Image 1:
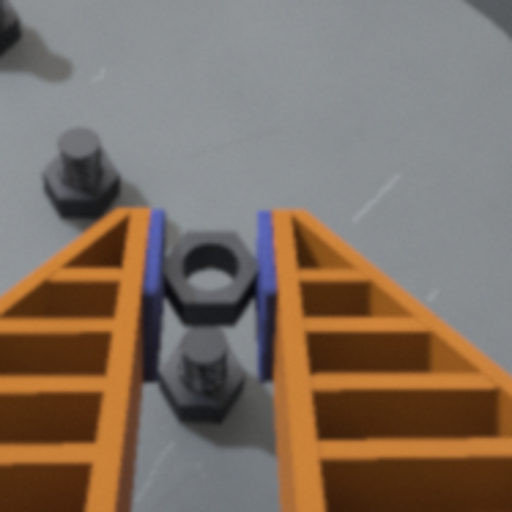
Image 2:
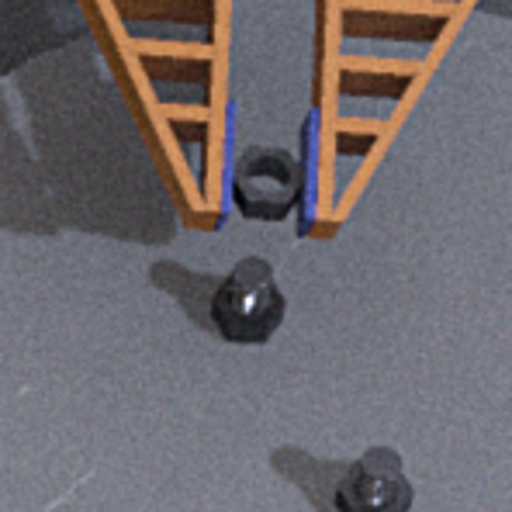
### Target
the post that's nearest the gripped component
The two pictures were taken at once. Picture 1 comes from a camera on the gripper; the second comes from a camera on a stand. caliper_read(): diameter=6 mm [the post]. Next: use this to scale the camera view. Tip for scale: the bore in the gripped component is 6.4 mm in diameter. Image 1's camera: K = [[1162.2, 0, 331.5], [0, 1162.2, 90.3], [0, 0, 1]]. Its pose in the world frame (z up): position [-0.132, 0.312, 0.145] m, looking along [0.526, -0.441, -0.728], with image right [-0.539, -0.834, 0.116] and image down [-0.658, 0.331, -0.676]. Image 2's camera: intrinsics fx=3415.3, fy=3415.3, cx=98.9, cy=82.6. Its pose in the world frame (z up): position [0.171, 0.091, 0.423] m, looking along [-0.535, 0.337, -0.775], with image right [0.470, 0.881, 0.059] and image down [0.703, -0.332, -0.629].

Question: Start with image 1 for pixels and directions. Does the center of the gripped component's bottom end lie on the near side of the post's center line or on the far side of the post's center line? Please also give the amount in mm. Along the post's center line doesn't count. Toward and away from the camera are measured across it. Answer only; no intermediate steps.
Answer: 2.5 mm to the near side
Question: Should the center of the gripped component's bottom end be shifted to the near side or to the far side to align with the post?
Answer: far side
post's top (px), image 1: (204, 343)
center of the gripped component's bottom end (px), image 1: (209, 292)
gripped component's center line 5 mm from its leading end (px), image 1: (210, 266)
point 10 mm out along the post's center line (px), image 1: (207, 299)
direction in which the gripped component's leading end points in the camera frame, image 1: [-0.08, 0.70, 0.71]
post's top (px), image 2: (253, 271)
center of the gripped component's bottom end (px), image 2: (263, 194)
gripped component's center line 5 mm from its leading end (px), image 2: (267, 174)
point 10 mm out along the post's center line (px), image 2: (260, 231)
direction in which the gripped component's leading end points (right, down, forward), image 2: [-0.09, 0.60, 0.80]
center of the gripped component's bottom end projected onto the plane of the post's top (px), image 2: (253, 257)
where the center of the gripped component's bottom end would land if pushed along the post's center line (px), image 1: (205, 361)
